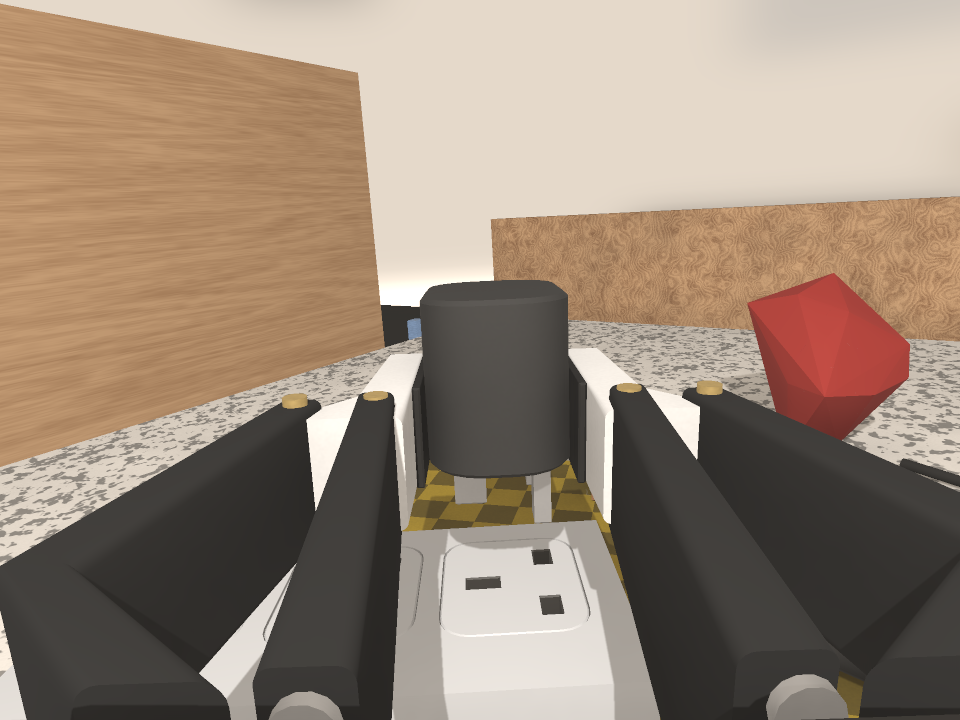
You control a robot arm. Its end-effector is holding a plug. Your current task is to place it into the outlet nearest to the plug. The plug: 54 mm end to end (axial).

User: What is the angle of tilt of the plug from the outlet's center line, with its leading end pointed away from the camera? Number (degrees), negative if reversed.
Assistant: -1
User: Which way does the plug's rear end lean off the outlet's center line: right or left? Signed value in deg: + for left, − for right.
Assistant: -1
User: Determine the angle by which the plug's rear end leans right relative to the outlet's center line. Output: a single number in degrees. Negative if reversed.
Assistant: 1
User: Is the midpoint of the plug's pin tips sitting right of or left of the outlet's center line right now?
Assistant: Left
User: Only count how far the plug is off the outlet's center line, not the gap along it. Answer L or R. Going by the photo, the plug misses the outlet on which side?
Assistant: L
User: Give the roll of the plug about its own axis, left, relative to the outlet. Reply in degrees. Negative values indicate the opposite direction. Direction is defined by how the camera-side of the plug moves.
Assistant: 0
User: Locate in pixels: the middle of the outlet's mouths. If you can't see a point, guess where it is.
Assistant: (511, 581)
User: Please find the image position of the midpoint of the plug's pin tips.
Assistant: (500, 499)
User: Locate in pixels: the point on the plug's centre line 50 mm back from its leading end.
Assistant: (492, 307)
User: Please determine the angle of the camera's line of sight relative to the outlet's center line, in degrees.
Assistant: 57°
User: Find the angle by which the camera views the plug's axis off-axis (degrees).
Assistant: 65°
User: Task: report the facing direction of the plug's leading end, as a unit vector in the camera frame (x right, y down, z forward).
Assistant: [0.04, 0.98, 0.21]
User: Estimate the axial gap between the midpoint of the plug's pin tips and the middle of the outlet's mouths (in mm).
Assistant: 24 mm
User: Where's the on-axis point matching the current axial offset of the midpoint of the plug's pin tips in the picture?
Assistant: (506, 498)
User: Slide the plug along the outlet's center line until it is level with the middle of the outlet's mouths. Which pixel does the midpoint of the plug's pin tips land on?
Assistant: (504, 582)
